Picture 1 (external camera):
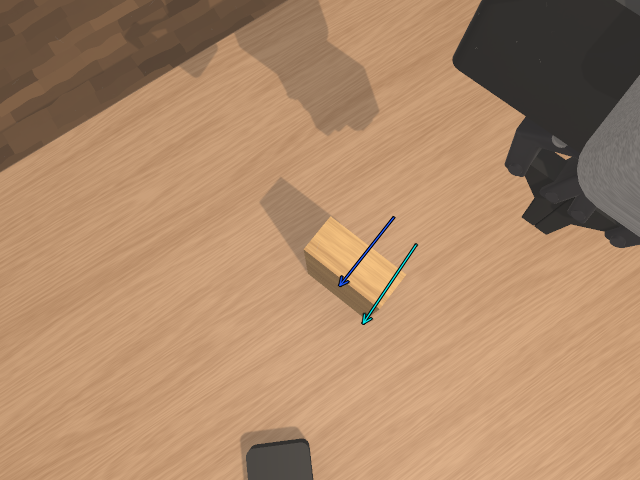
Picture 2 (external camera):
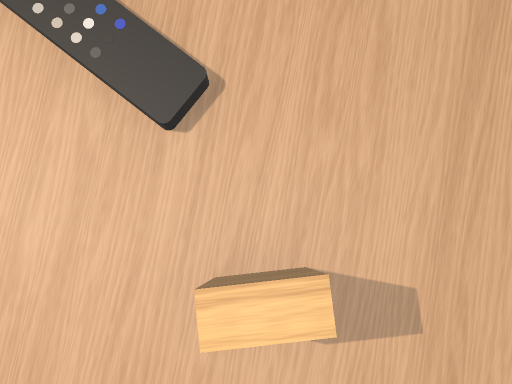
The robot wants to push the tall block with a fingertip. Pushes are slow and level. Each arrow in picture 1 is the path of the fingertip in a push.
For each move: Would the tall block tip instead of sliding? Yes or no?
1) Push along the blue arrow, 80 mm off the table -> Yes
